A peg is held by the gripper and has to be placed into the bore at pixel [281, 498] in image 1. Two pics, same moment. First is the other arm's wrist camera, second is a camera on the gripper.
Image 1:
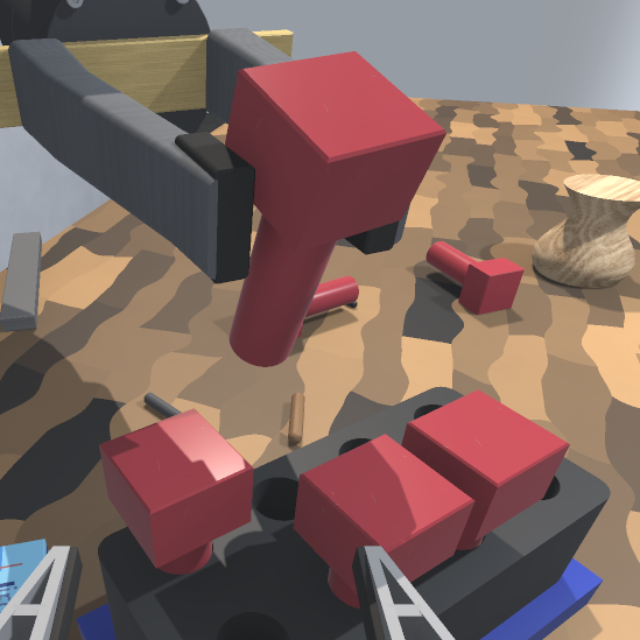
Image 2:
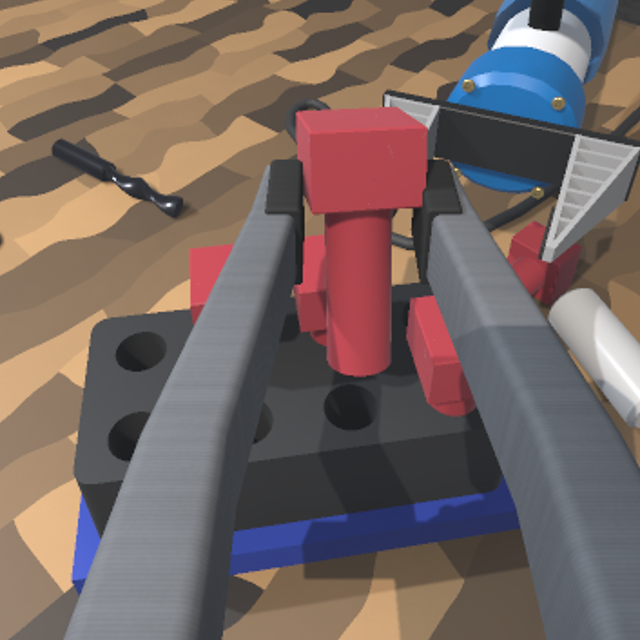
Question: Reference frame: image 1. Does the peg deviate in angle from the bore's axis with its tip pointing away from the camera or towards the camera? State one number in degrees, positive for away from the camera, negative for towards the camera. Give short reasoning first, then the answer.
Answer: If it were straight, the peg would be seen about 59° from end-on
It's seen about 42° from end-on
Its back end leans 59 - 42 = 17° towards the camera, so its tip points away from the camera
=> 17
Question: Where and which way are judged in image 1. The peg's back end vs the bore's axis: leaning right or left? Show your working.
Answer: Tip at [260, 341]
50 mm back along its center line: [318, 171]
If it were straight, that would be at [270, 131]
The difference has a component of 50.5 px right
At about 5.1 px/mm, that's 50.5 / 5.1 = 9.9 mm
Its back end leans asin(9.9 / 50) = 11° that way, so its tip points left
=> right
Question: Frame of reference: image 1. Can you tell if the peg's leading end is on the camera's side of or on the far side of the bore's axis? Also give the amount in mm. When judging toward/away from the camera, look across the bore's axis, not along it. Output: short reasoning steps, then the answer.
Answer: Image 1: tip at [260, 341], bore at [281, 498]
Image 2: tip at [359, 359], bore at [350, 406]
Let g be the gap along the axis, d the offset away from image 1's camera, and s the offset to the right in image 1
s ≈ -8.7 mm
In image 1 it looks 39.8 mm out along the axis: 0.69 g + 0.72 d + 0.03 s = 39.8
In image 2 it looks 12.1 mm out along the axis: 0.58 g - 0.73 d + 0.36 s = 12.1
Solving: g = 43.6 mm, d = 13.8 mm
=> 13.8 mm to the far side
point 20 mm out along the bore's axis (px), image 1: [286, 446]
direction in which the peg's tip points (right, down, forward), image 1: [-0.16, 0.52, 0.84]
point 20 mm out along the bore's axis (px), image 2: [352, 366]
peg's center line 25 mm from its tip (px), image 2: [358, 270]
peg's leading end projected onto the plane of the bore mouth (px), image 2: [354, 452]
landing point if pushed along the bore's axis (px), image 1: [254, 464]
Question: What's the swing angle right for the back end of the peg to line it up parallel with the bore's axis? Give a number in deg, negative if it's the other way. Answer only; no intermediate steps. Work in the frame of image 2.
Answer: 3
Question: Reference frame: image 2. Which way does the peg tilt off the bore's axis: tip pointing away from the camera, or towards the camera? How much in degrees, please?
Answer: 21 deg towards
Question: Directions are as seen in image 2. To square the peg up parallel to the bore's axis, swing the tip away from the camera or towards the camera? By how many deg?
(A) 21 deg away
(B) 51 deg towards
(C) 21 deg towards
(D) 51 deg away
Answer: A
